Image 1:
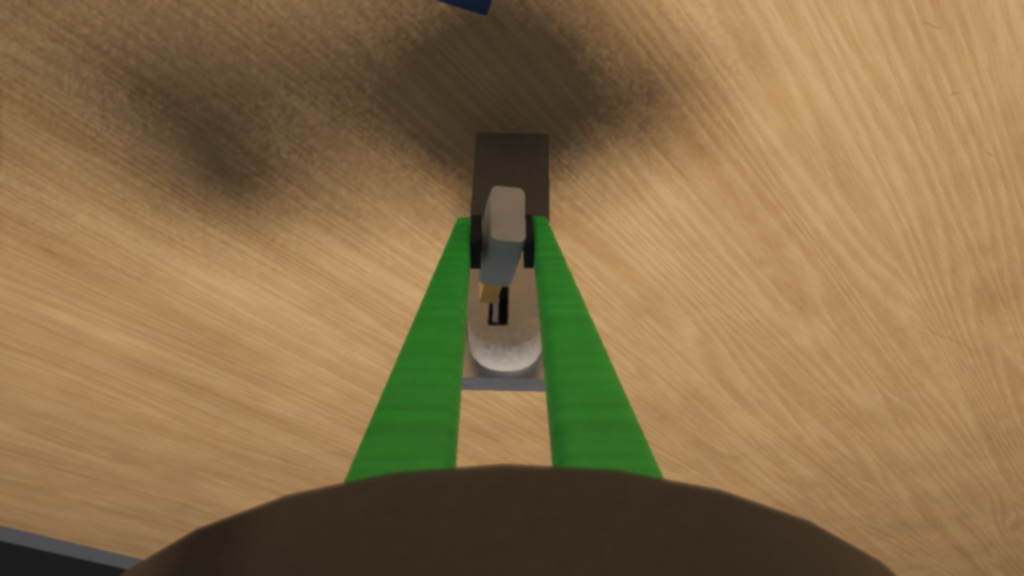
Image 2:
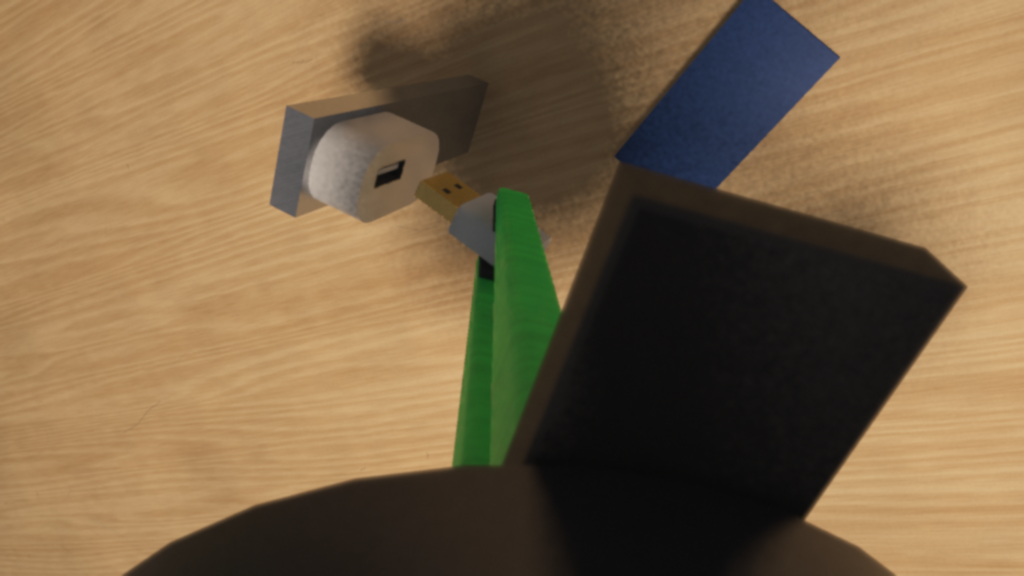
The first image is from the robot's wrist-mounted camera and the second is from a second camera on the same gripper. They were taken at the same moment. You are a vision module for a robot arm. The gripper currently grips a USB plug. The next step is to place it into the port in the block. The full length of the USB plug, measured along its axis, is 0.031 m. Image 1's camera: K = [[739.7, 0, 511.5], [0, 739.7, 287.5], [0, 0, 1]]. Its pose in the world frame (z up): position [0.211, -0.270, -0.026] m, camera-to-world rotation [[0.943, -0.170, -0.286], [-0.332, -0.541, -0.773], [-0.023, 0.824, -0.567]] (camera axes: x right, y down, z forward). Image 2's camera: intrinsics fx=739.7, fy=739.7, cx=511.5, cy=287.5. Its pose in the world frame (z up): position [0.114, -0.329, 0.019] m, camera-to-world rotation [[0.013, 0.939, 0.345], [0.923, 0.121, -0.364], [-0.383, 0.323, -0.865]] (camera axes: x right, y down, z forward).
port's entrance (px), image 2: (389, 173)
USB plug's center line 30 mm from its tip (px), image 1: (507, 215)
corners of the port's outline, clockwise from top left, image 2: (378, 169), (405, 159), (400, 178), (373, 188)
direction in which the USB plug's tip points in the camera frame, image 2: [-0.78, -0.59, 0.20]
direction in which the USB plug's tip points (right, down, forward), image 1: [-0.17, 0.50, 0.85]
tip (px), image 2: (430, 183)
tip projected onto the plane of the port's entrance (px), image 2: (390, 164)
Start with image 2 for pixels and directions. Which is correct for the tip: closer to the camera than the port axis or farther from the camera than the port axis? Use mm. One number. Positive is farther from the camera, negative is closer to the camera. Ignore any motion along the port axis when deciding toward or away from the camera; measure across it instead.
-2
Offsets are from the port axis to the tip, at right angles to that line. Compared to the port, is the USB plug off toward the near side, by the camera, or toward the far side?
Toward the near side, 2 mm.
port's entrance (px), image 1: (498, 305)
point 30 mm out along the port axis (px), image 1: (497, 236)
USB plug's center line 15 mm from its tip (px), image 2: (479, 218)
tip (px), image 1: (487, 283)
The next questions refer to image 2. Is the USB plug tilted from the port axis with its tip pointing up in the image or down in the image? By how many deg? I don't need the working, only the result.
up, 10°
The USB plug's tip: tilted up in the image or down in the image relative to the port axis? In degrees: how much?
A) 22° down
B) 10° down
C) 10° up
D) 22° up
C
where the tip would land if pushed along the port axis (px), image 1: (488, 307)
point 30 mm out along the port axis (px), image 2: (495, 224)
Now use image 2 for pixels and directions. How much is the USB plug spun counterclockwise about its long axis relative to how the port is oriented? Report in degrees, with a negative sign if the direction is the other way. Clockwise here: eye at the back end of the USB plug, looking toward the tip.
2
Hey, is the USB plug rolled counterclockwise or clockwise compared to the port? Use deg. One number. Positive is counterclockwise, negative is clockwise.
2
